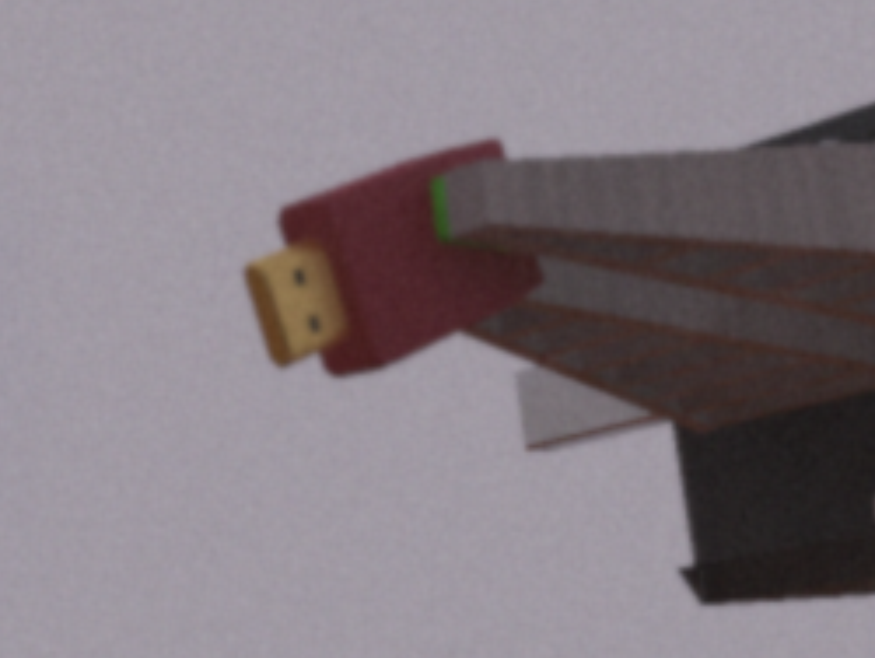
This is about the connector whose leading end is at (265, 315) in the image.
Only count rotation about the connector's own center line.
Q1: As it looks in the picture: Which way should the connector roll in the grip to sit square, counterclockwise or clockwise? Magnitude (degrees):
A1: counterclockwise, 4°
